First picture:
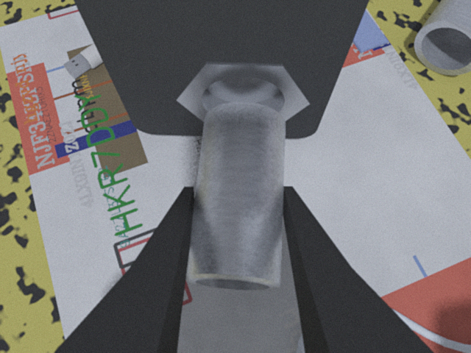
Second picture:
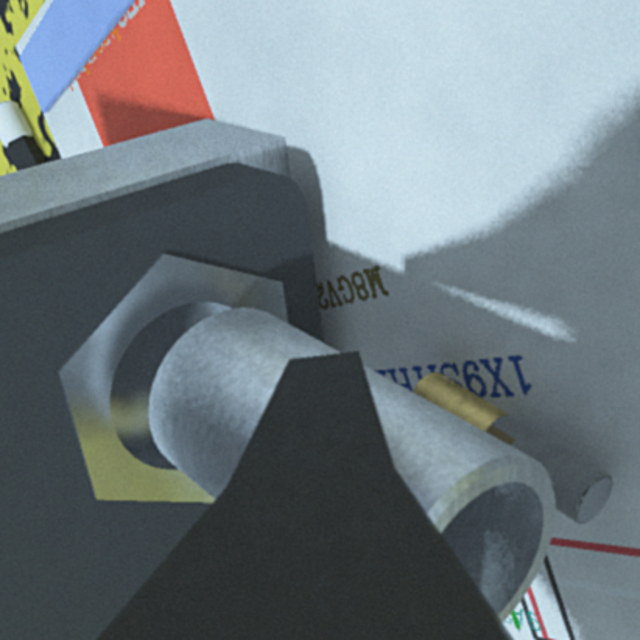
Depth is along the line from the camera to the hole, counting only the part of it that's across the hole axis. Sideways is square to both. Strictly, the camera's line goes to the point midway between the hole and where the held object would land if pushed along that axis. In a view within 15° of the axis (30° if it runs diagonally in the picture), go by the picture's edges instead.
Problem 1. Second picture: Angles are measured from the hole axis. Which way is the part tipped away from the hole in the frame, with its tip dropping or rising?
rising

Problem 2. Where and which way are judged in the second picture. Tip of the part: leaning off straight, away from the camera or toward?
Toward

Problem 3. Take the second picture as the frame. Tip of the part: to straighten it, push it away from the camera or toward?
Away

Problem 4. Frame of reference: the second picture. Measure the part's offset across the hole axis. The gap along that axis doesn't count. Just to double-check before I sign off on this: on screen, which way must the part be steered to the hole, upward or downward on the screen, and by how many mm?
Downward, 3.2 mm

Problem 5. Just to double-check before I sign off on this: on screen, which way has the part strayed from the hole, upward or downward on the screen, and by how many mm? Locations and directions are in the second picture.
Upward, 3.2 mm

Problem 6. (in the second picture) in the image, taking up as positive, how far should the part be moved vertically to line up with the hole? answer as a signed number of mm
-3.2 mm

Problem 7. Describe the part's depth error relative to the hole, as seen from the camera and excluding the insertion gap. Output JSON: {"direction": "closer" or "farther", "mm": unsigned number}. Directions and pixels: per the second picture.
{"direction": "farther", "mm": 1.2}

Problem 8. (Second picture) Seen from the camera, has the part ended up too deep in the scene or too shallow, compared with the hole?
Too deep
